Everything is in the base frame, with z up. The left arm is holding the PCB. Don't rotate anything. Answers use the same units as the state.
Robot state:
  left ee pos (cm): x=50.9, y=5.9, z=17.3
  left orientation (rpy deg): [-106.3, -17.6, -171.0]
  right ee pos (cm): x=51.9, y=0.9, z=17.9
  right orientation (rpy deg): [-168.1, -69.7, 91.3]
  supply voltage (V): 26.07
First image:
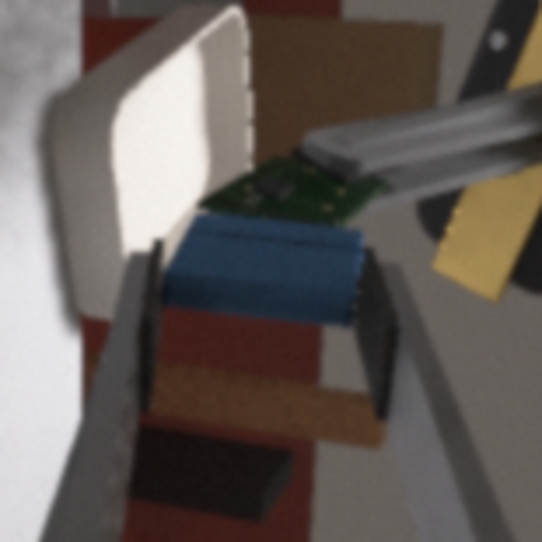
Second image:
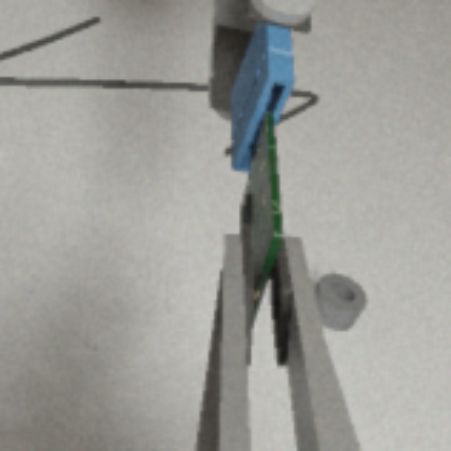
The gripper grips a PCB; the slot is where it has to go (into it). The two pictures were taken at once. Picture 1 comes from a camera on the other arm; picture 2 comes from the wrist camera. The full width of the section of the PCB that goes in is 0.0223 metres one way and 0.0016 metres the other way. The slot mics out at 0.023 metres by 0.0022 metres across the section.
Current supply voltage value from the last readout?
26.07 V
